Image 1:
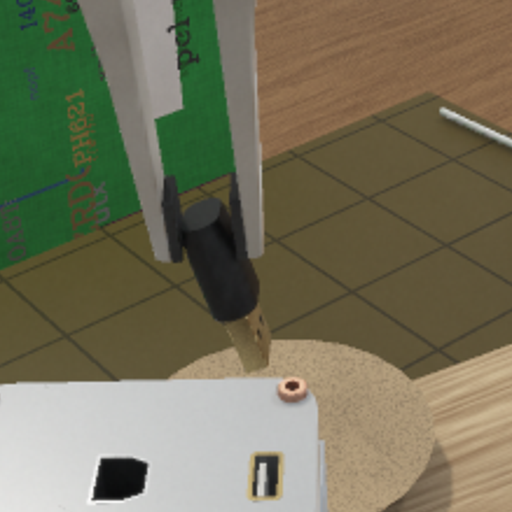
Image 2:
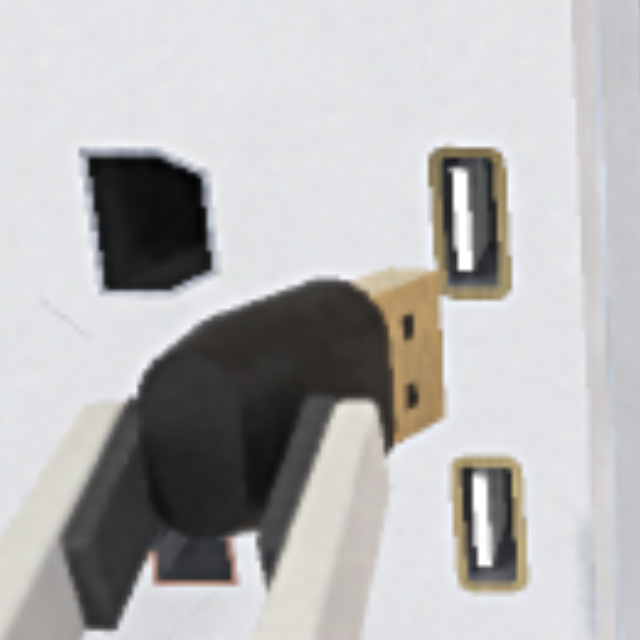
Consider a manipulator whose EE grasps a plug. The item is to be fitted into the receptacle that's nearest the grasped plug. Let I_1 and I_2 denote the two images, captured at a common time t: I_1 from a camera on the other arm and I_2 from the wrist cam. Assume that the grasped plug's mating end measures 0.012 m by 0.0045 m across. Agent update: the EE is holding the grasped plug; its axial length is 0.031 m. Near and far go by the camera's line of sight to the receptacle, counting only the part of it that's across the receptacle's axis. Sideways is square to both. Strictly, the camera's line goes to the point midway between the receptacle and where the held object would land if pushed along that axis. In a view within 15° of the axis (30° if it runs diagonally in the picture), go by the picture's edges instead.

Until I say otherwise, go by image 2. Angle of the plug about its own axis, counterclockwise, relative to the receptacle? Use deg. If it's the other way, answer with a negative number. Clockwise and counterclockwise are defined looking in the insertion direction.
0.5
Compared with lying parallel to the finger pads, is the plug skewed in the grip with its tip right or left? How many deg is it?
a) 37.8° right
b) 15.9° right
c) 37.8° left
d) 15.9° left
b
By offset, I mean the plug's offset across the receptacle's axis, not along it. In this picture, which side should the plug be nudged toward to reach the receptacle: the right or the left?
It should be nudged toward the left.
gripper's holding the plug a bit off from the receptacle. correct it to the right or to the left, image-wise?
to the left
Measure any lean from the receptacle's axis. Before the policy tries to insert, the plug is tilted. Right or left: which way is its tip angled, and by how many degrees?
Right, 17.4 degrees
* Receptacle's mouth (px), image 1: x=265, y=475
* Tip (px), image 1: x=259, y=354
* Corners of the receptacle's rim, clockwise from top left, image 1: x=255, y=455, x=279, y=454, x=276, y=496, x=251, y=497
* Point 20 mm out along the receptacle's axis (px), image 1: x=259, y=397
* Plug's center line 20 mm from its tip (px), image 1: x=222, y=266
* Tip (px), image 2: x=417, y=343
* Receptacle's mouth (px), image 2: x=470, y=224
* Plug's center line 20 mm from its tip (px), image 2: x=284, y=404
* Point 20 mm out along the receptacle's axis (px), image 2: x=433, y=289
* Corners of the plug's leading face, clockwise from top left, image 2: x=388, y=266, x=440, y=269, x=447, y=419, x=395, y=414
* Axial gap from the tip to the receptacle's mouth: 31.1 mm
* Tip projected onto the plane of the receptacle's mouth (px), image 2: x=478, y=233
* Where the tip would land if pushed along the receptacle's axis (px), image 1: x=268, y=478
